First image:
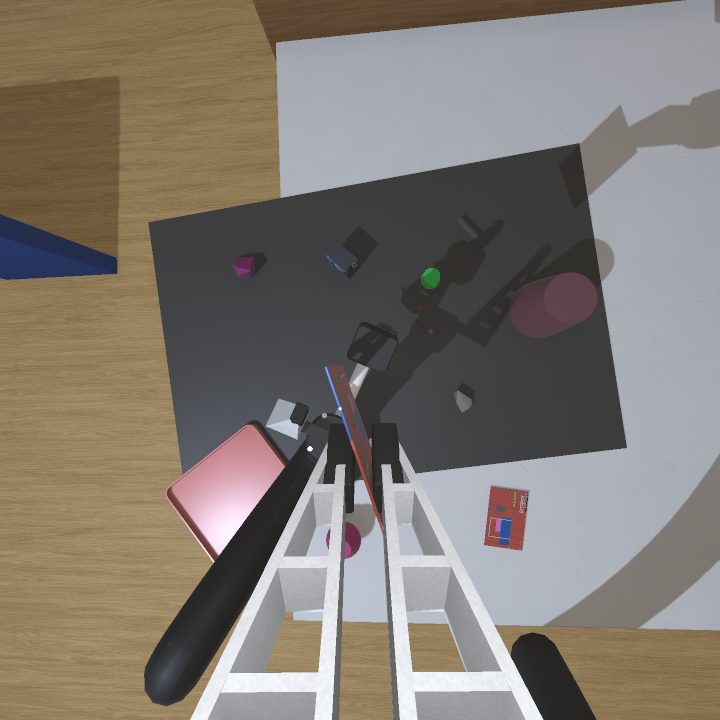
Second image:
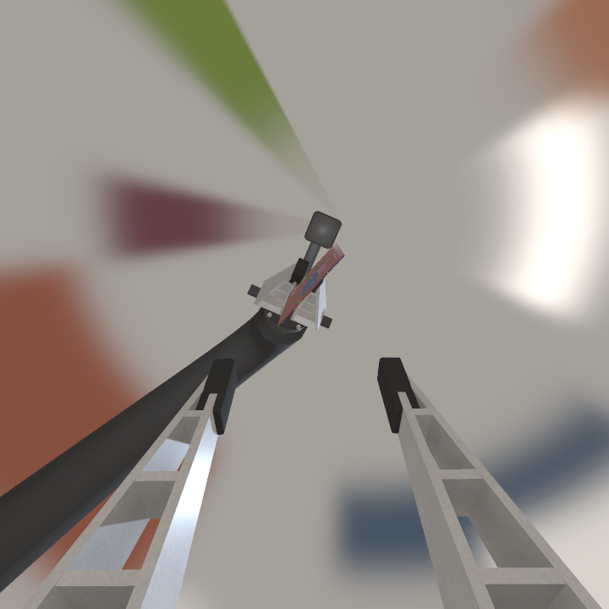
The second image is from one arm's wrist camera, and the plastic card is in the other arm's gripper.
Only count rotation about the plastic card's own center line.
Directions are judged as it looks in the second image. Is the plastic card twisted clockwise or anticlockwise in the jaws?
clockwise
